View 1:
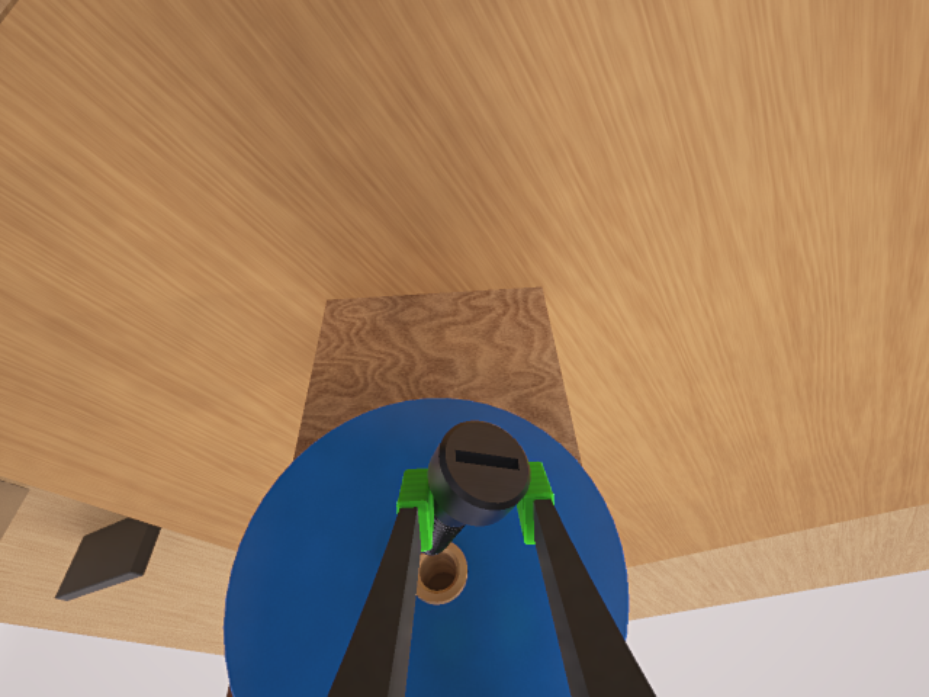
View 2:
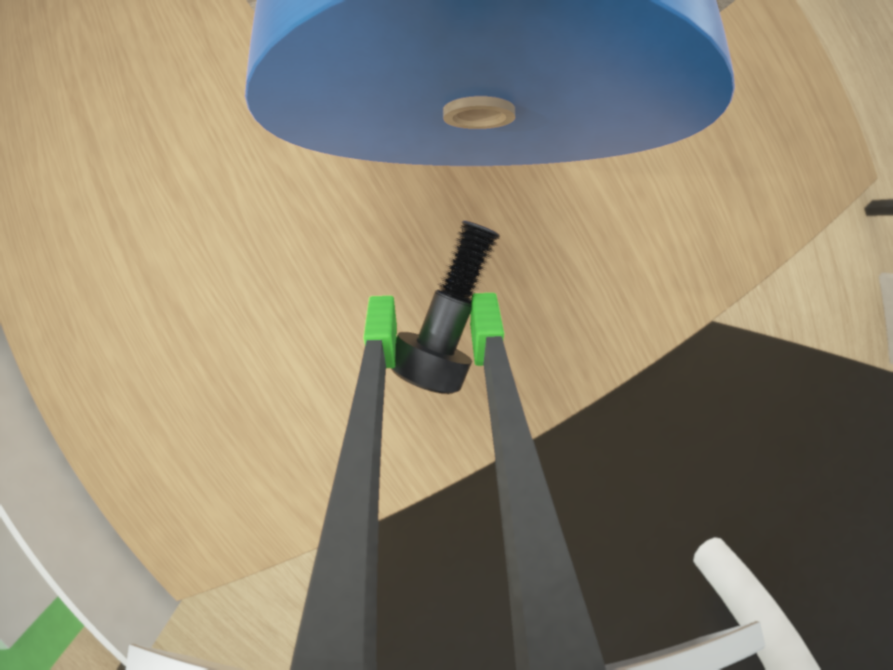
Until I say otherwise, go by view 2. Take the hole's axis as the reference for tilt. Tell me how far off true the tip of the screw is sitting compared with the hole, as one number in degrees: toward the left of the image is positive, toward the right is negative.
-22°
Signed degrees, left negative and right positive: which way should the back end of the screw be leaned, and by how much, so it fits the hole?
+22°
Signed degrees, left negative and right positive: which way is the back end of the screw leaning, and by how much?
-22°
